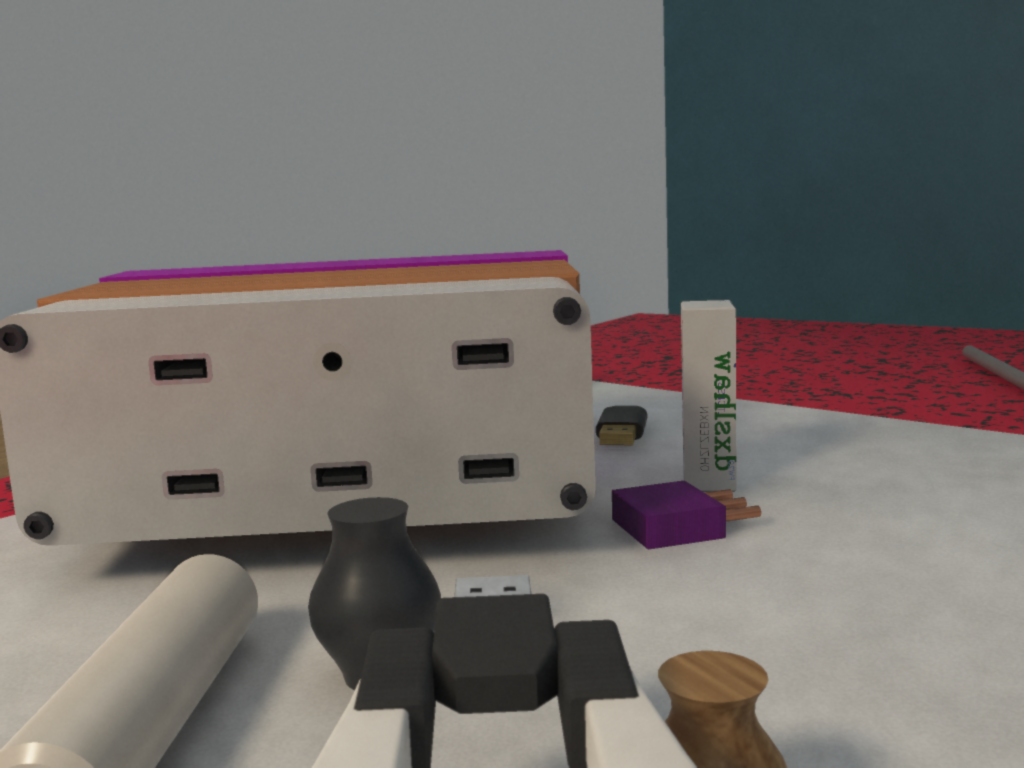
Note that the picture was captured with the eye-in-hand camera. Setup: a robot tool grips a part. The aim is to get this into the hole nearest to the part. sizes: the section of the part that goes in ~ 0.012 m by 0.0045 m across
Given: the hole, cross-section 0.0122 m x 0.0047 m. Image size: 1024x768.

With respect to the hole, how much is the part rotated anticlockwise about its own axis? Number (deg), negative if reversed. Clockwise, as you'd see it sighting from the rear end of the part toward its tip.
-1
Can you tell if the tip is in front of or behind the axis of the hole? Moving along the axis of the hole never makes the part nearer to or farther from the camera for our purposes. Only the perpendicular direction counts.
In front
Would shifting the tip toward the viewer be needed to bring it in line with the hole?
No
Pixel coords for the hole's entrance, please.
(488, 468)
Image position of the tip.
(492, 589)
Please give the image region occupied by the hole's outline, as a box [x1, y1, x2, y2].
[463, 457, 514, 479]
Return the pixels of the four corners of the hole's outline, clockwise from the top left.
(463, 460), (513, 457), (514, 476), (464, 479)
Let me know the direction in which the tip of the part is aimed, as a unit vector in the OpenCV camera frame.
[-0.03, -0.18, 0.98]
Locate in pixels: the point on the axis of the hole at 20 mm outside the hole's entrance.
(489, 493)
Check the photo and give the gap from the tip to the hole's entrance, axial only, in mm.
82
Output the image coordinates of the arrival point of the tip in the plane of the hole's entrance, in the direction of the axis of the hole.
(487, 456)
